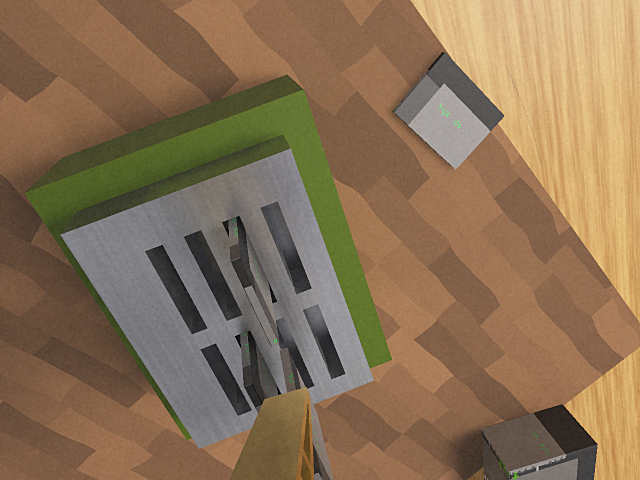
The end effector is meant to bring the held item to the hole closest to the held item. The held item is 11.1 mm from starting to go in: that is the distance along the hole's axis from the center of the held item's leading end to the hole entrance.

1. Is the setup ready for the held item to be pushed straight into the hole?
Yes. It's lined up and straight, so push it straight in.
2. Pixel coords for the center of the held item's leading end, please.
x=299, y=382
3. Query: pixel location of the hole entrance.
x=292, y=355
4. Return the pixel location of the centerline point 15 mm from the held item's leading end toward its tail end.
x=308, y=425
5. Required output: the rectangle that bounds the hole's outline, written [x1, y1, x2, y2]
[268, 317, 314, 391]
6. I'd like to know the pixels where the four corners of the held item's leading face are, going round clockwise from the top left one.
x=279, y=349, x=287, y=346, x=316, y=412, x=309, y=415
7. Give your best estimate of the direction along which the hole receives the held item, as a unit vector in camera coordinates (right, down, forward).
[-0.19, -0.42, 0.89]
